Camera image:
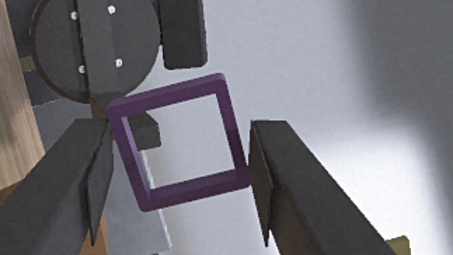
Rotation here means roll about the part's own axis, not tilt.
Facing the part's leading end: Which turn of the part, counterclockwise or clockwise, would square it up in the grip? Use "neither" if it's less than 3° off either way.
Counterclockwise
